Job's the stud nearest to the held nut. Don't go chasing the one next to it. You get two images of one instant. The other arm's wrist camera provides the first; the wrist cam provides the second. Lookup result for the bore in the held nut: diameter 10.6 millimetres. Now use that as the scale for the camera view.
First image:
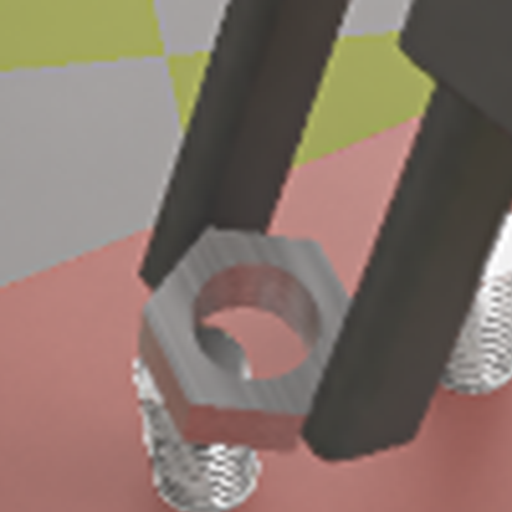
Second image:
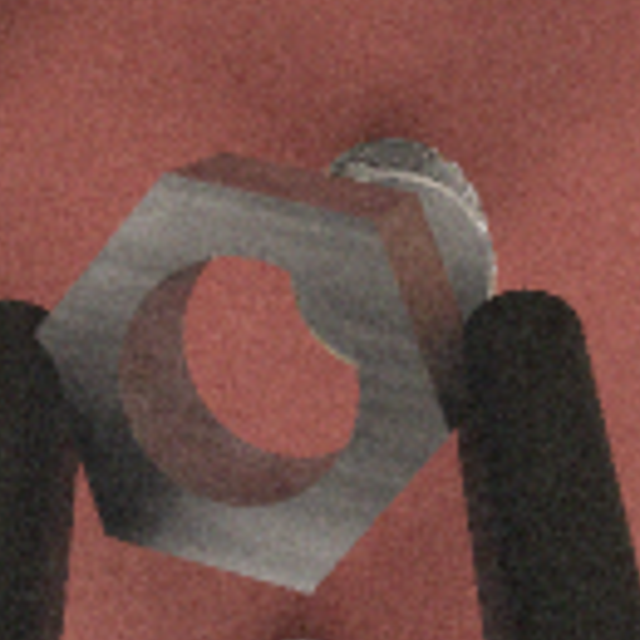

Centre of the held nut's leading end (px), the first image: (245, 363)
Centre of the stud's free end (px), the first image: (191, 365)
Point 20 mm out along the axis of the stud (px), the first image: (172, 221)
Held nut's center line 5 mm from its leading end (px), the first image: (251, 338)
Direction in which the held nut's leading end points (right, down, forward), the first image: [-0.04, 0.65, 0.76]
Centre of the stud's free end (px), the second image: (392, 274)
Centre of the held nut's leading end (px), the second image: (292, 342)
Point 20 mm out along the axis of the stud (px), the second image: (392, 356)
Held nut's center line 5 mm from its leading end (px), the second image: (260, 364)
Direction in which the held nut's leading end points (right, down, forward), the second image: [0.32, -0.04, 0.95]
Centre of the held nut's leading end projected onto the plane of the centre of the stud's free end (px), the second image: (295, 330)
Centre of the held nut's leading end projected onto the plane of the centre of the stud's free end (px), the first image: (247, 382)

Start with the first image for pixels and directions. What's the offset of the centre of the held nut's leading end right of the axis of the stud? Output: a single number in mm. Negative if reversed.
4.6

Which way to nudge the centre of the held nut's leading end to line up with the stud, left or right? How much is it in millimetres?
Left, 4.6 mm

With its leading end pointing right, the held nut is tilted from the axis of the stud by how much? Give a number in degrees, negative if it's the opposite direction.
-8

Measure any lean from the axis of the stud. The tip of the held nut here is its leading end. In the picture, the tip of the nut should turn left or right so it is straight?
right

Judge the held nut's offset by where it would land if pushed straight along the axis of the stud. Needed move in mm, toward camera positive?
-2.6 mm

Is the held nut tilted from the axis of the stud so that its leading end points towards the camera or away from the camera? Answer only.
Away

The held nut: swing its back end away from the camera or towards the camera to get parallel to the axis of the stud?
Away
